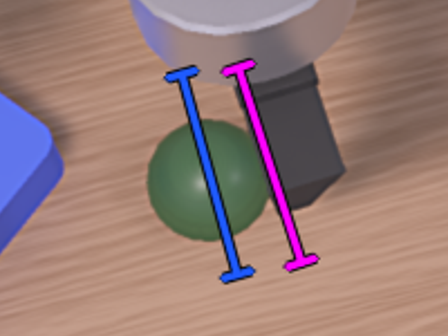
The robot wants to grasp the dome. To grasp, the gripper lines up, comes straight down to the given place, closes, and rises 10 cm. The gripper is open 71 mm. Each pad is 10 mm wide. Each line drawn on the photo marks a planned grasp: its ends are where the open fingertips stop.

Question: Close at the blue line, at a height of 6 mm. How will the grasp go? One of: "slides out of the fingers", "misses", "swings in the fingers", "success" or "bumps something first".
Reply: success
